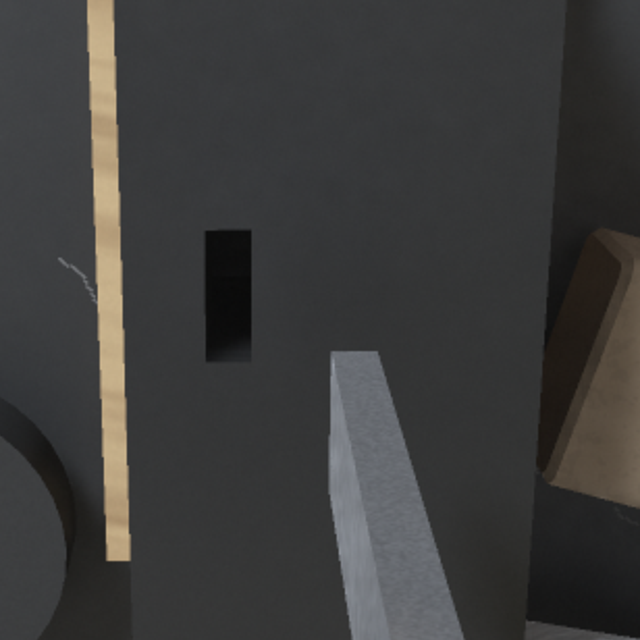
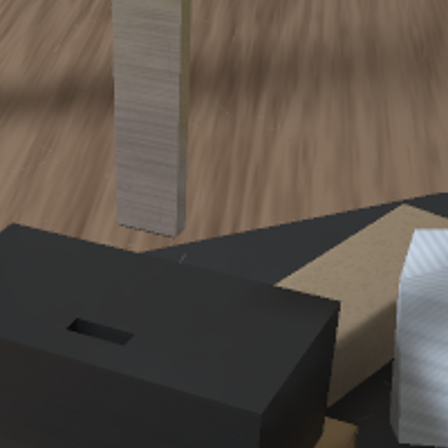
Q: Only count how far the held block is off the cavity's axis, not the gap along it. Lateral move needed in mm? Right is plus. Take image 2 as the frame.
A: -12 mm
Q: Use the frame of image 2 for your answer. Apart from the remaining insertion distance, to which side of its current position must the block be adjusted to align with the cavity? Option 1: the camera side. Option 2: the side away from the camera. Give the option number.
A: 1
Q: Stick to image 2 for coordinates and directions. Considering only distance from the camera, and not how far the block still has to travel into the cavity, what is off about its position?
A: It is too far from the camera
